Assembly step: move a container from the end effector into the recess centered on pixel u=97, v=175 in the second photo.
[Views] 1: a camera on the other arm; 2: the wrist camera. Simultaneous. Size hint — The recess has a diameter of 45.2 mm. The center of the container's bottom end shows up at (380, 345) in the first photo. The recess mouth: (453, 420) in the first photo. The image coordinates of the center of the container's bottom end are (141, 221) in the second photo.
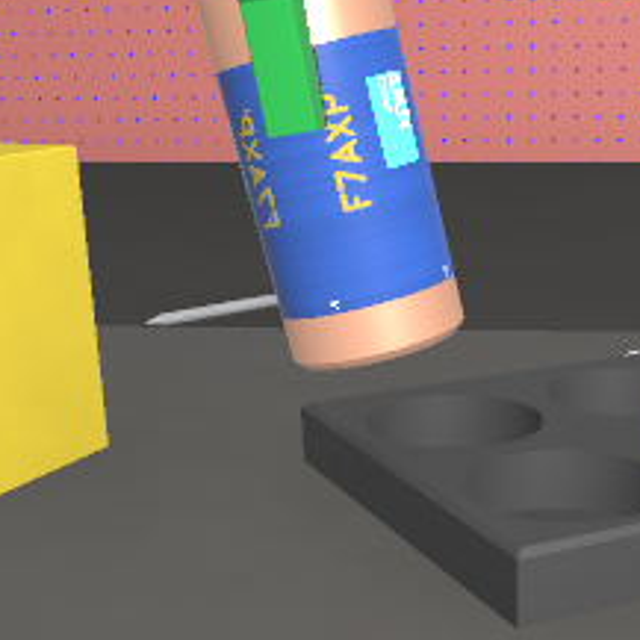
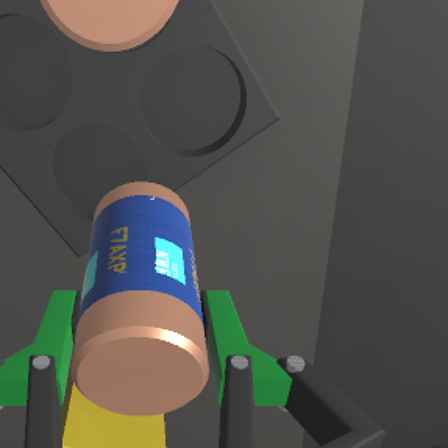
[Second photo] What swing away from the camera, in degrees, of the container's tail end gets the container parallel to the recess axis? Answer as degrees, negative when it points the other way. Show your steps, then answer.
If it were straight, the container would be seen about 21° from end-on
It's seen about 33° from end-on
Its tail end leans 33 - 21 = 12° further from the camera, so its leading end points nearer to the camera
=> -12
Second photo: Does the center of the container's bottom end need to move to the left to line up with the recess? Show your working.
Leading end at (141, 221), recess at (97, 175)
Gap along the axis ≈ 23.6 mm
Pushed straight in, it lands at (141, 203)
Its miss has a component of 47.9 px to the right
Scale that way ≈ 2.17 px/mm
Offset = 47.9 / 2.17 = 22.1 mm
=> Yes
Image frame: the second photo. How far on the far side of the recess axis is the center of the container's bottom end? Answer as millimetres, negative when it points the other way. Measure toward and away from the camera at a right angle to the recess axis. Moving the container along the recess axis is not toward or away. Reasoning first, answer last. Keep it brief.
The second photo: leading end at (141, 221), recess at (97, 175)
The first photo: leading end at (380, 345), recess at (453, 420)
Let g be the gap along the axis, d the offset away from the second photo's camera, and s the offset to the right in the second photo
s ≈ 22.0 mm
In the second photo it looks 12.5 mm out along the axis: 0.28 g + 0.95 d - 0.17 s = 12.5
In the first photo it looks 17.2 mm out along the axis: 0.96 g + 0.09 d - 0.28 s = 17.2
Solving: g = 23.4 mm, d = 10.2 mm
=> 10.2
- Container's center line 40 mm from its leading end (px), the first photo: (336, 171)
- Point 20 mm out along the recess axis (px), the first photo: (452, 341)
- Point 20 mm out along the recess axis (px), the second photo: (93, 188)
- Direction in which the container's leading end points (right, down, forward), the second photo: [0.01, -0.63, 0.77]
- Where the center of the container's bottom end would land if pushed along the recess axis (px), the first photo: (383, 443)
